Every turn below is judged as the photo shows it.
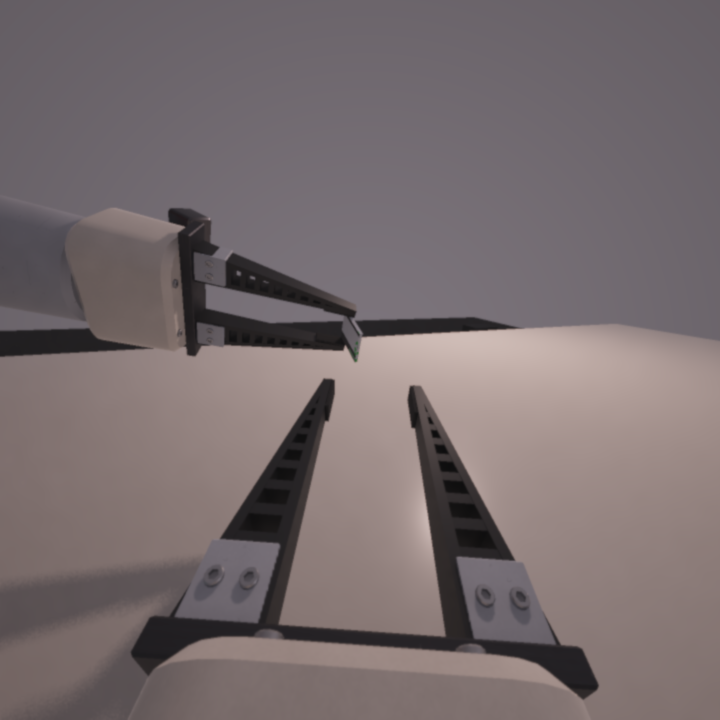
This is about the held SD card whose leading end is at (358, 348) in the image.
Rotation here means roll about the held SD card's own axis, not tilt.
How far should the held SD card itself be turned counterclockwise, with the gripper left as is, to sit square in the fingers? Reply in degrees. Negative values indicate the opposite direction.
-8
